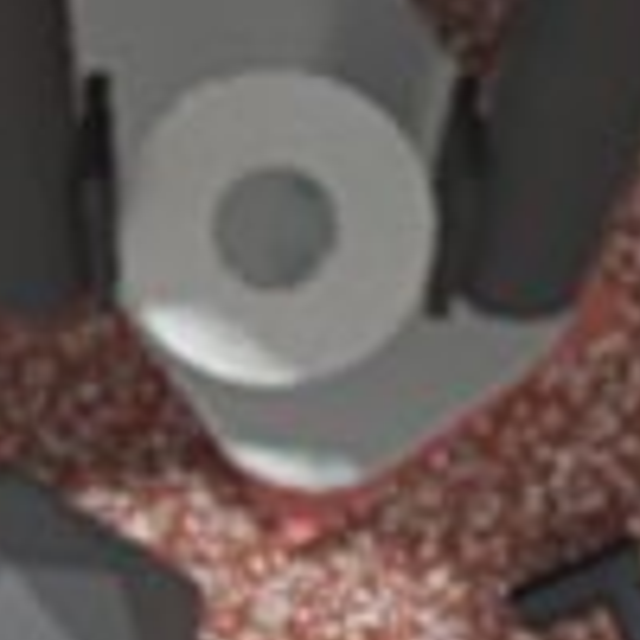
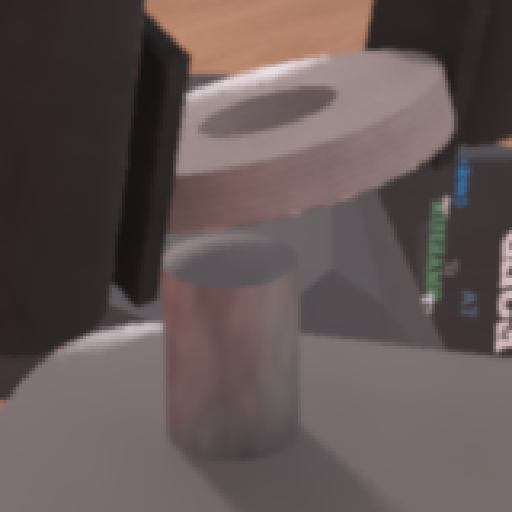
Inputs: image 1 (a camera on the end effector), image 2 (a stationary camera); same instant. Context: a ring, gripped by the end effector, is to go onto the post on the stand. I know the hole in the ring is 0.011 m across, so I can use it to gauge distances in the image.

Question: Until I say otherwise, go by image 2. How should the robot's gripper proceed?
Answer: Swing the ring's tail end 14° right and 7° closer to the camera, pivoting on its leading end. Move the ring 4.2 mm left and 1.1 mm closer to the camera. Then slide it straight on.

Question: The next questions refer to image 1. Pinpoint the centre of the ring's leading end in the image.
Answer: (273, 222)

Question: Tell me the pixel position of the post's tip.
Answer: (324, 247)

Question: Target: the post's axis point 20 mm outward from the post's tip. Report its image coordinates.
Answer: (308, 225)

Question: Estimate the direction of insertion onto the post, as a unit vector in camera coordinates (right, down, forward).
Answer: [0.13, -0.16, 0.98]

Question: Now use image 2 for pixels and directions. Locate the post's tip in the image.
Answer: (229, 260)

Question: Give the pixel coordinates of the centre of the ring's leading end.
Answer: (282, 168)

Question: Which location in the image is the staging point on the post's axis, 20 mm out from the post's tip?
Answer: (225, 14)

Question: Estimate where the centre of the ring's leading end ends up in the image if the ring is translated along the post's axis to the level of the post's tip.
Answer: (283, 253)

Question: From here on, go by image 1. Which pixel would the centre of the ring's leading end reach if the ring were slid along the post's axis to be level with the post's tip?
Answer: (280, 230)
